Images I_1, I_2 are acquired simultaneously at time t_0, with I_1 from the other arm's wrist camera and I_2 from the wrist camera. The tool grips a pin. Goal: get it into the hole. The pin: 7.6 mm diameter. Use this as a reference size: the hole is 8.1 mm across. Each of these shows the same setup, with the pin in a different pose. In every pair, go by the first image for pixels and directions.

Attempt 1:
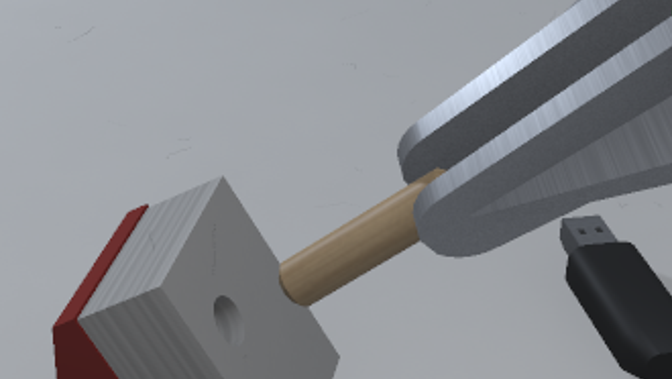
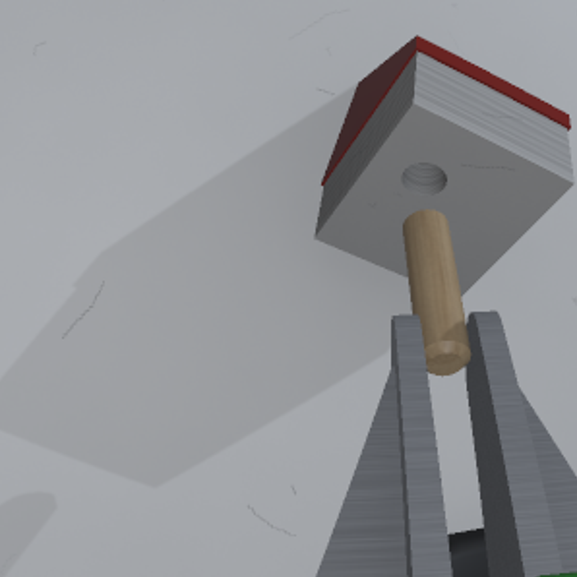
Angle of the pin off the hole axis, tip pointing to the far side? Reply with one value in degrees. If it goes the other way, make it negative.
-2
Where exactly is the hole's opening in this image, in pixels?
(229, 320)
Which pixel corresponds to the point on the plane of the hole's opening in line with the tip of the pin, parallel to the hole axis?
(223, 313)
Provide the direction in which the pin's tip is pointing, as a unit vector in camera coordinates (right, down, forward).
[-0.79, 0.49, 0.37]
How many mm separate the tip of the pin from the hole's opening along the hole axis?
12.0 mm

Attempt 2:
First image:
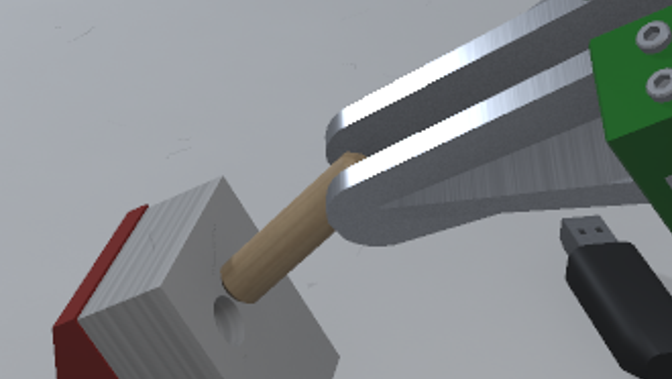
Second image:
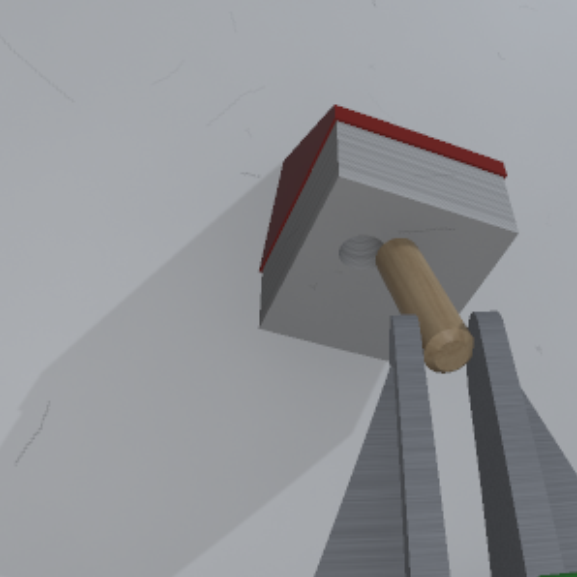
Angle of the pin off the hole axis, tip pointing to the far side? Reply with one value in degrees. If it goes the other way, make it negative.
4
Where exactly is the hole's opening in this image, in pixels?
(229, 320)
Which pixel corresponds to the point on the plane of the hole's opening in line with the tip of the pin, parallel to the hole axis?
(229, 290)
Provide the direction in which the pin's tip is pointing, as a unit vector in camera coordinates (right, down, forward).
[-0.67, 0.61, 0.43]
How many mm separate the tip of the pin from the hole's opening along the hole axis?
0.9 mm

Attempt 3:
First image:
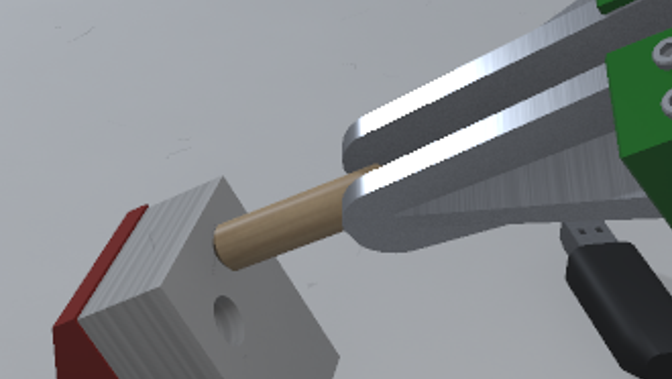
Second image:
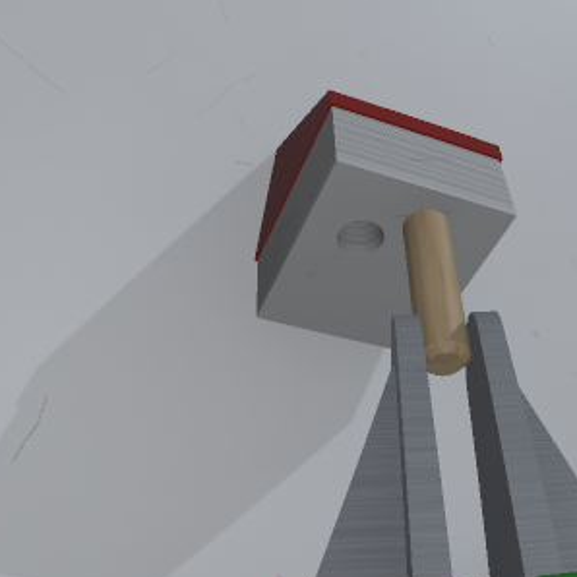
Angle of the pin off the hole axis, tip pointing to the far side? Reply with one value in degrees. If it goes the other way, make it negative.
1
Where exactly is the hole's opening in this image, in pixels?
(229, 320)
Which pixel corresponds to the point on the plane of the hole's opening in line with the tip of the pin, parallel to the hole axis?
(217, 252)
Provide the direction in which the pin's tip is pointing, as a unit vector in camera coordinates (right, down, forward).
[-0.84, 0.33, 0.43]
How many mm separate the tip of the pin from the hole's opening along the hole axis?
1.1 mm

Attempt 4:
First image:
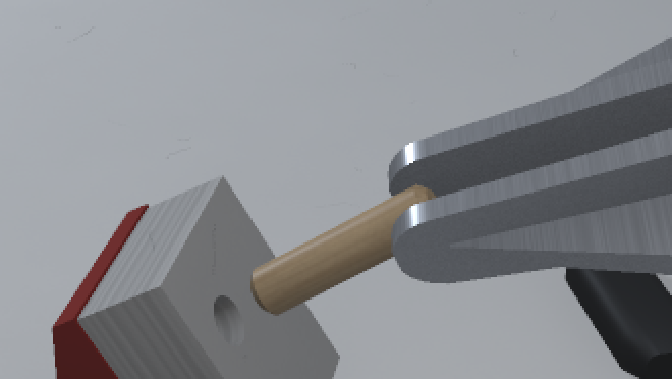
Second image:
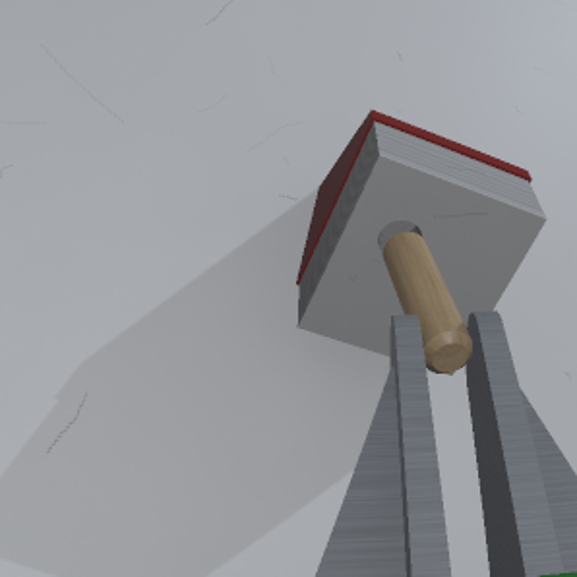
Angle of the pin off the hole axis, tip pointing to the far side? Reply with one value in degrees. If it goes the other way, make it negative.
-5
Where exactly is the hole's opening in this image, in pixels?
(229, 320)
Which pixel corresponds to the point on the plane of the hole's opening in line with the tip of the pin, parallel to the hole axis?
(217, 311)
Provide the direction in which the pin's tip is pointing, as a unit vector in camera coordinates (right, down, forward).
[-0.84, 0.45, 0.31]
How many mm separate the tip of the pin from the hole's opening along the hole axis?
7.8 mm
